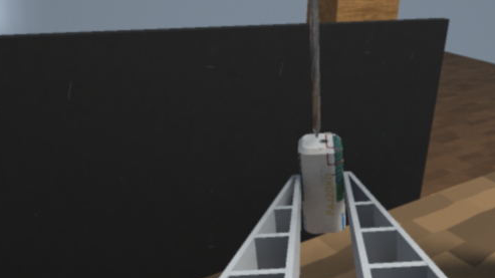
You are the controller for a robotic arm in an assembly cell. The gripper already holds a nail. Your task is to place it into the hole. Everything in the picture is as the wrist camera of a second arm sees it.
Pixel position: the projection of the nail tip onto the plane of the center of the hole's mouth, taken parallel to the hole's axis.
[317, 141]
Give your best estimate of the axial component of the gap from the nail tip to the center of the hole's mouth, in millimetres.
1.2
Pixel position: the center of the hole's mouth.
[323, 141]
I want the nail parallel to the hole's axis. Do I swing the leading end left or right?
Right
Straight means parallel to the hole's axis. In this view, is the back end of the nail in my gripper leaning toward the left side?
No
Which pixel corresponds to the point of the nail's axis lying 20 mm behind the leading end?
[315, 84]
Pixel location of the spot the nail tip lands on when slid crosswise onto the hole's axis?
[323, 138]
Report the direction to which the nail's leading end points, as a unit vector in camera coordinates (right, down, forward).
[0.03, 0.95, 0.32]
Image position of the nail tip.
[316, 138]
